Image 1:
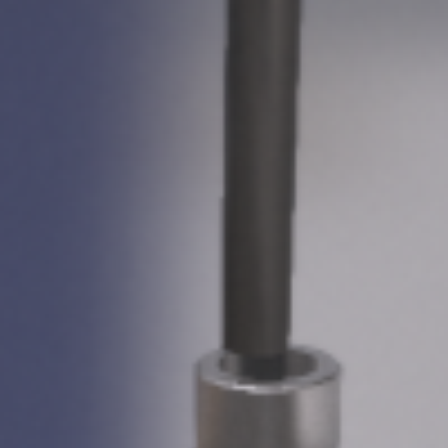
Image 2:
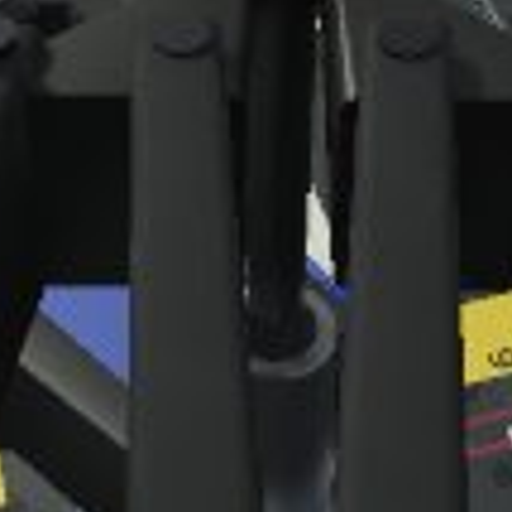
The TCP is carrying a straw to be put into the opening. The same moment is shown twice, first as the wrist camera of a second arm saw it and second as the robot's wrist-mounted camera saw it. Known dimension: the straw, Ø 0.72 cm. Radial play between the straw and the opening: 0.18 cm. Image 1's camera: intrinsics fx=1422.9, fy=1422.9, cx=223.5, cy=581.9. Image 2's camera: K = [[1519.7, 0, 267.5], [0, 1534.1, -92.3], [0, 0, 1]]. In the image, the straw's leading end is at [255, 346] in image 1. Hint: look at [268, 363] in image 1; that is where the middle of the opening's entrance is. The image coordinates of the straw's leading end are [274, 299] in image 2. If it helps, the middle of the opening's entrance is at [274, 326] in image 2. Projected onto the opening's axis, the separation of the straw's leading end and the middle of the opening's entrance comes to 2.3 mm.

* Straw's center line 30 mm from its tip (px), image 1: [262, 40]
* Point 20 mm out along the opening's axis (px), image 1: [270, 170]
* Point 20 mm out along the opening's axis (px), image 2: [276, 203]
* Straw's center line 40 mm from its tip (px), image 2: [283, 45]
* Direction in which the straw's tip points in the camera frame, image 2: [-0.02, 0.82, 0.57]
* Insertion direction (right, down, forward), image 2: [-0.01, 0.84, 0.54]
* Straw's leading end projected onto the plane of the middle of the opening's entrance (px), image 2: [274, 313]
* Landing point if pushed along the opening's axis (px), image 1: [255, 368]

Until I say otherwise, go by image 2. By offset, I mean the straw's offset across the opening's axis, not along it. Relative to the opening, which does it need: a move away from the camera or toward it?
toward

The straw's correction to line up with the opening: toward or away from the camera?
Toward

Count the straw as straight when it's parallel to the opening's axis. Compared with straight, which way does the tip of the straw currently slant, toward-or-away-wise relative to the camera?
Away from the camera

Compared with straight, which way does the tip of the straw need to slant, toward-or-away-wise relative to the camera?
Toward the camera

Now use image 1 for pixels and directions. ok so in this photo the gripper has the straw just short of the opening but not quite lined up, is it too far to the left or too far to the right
too far to the left

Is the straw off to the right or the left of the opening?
It's off to the left.
